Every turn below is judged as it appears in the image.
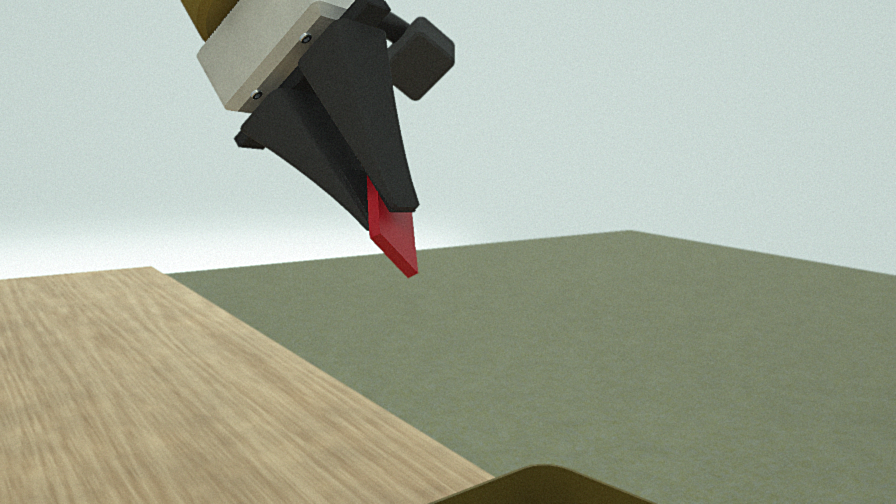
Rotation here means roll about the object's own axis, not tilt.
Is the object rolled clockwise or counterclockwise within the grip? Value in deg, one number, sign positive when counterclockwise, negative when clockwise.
-16

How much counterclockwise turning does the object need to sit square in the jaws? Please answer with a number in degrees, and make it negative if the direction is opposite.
16
